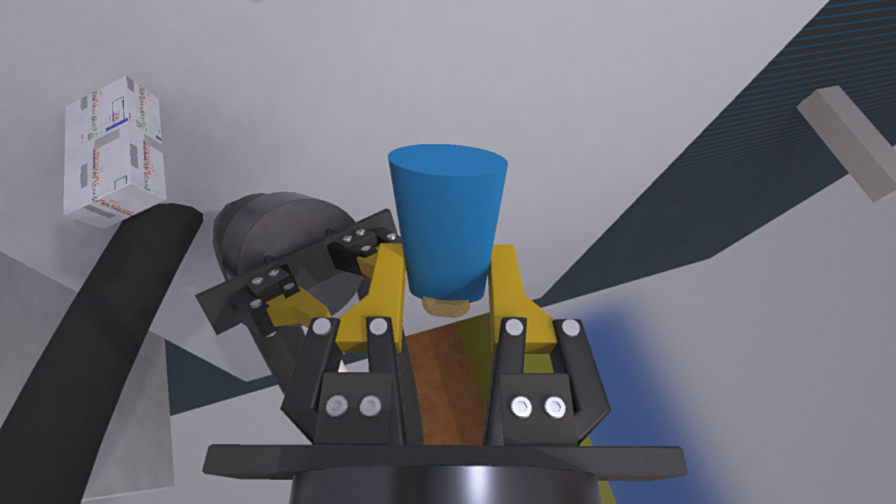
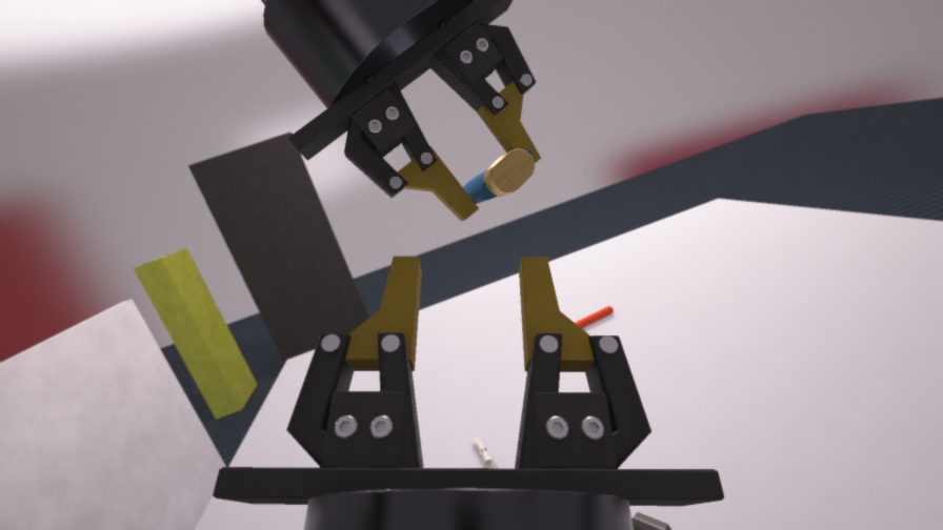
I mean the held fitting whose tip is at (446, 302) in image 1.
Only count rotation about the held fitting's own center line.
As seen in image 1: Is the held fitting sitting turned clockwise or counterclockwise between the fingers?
clockwise
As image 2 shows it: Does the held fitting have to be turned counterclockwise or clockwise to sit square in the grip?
clockwise
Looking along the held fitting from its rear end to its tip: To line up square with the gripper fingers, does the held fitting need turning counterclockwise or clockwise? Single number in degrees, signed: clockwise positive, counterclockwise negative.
-5
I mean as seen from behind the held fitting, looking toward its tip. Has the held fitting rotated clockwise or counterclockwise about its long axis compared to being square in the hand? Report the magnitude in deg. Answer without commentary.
5 degrees clockwise
